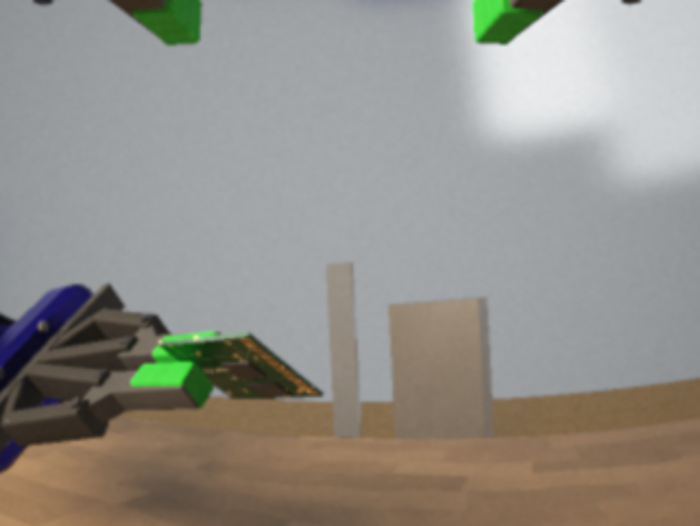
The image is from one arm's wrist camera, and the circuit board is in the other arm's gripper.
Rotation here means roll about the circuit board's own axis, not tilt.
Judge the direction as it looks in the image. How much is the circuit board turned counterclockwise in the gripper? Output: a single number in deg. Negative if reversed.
17
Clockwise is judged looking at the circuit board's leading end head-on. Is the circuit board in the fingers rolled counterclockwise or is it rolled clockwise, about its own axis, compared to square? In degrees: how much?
17 degrees counterclockwise
